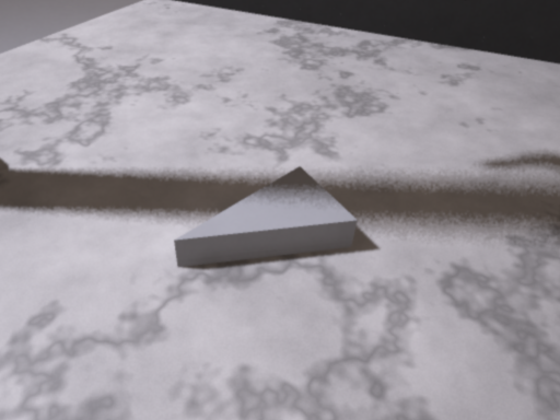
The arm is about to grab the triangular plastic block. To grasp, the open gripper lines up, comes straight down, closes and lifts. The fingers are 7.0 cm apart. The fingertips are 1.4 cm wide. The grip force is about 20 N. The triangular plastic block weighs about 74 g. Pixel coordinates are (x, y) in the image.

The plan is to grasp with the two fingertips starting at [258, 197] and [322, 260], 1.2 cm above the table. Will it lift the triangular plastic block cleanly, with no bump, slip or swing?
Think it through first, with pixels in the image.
Way in: clear.
The fingers overlap it by 1.2 cm from their tips.
Width at the pads: 4.8 cm
Once gripped, the pads press on it about 15° from head-on.
Weight: about 74 g
Center of mass: [278, 219], 0.1 cm horizontally from the middle of where it's gripped
The pads can hold that.
Answer: Yes.
